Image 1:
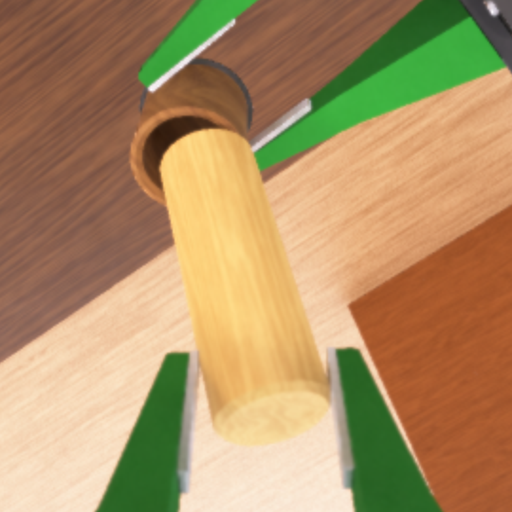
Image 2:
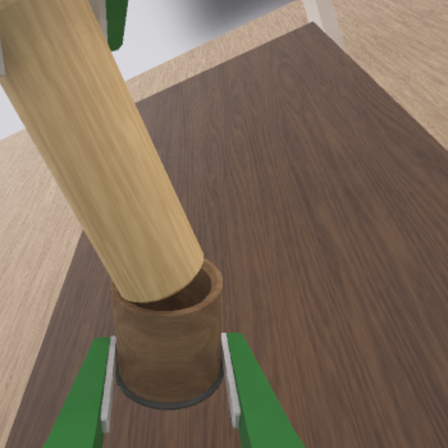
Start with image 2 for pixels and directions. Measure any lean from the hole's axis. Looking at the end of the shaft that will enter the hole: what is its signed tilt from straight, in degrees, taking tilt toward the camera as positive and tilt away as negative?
2°
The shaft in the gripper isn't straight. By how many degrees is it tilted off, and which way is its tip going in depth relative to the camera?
2°, tip toward the camera
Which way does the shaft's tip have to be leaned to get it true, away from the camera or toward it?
Away
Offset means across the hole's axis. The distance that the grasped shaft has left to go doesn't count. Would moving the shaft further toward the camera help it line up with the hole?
No
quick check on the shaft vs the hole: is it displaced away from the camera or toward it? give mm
toward the camera, 5.9 mm
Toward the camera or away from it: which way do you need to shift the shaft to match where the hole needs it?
Away
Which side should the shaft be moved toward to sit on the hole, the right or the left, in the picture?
right
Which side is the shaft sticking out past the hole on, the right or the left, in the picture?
left
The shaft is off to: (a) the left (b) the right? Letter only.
a
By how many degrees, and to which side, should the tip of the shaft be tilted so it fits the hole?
21° to the left
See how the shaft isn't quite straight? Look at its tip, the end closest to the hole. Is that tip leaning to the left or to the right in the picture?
Right
